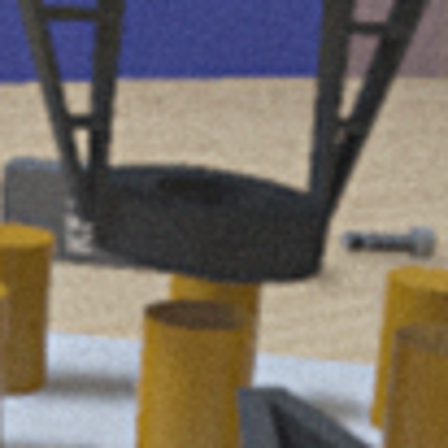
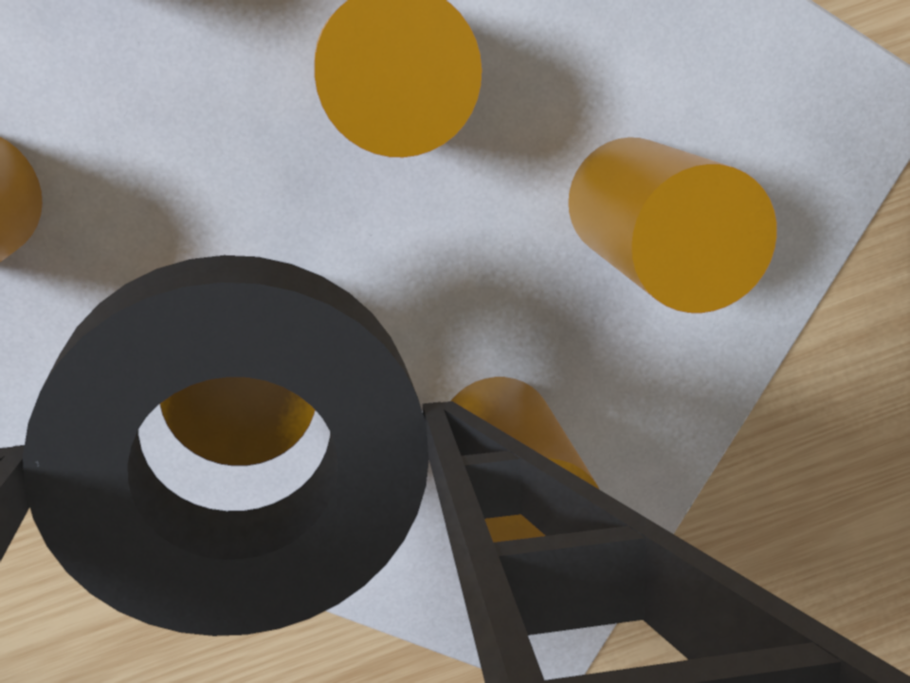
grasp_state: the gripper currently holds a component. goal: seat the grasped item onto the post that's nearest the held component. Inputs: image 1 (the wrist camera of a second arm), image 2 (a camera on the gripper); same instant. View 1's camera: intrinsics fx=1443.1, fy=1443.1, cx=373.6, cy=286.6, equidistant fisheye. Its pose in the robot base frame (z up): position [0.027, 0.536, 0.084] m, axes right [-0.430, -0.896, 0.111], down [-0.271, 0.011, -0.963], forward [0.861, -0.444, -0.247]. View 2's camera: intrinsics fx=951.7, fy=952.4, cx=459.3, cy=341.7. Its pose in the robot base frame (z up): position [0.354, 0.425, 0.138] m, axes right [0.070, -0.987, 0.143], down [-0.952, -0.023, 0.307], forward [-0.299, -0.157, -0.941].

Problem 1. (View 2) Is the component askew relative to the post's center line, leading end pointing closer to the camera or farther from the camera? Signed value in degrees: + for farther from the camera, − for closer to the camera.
-2
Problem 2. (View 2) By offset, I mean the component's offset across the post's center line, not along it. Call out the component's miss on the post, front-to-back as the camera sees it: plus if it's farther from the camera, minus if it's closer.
-0.7 mm
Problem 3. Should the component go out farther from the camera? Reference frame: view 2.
Yes
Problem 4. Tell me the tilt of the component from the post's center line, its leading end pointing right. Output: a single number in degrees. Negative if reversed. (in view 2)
-4
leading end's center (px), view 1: (206, 249)
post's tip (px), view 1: (198, 314)
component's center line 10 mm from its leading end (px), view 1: (213, 202)
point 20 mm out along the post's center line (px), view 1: (206, 221)
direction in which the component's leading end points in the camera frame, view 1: [-0.18, 0.95, 0.26]
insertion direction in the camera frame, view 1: [-0.11, 0.96, 0.25]
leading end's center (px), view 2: (236, 428)
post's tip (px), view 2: (238, 395)
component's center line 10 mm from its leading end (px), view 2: (235, 462)
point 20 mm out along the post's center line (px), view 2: (227, 450)
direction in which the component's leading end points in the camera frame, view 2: [-0.20, -0.35, 0.92]
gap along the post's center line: 14.0 mm
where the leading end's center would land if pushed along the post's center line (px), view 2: (243, 392)
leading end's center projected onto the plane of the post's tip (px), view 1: (200, 313)
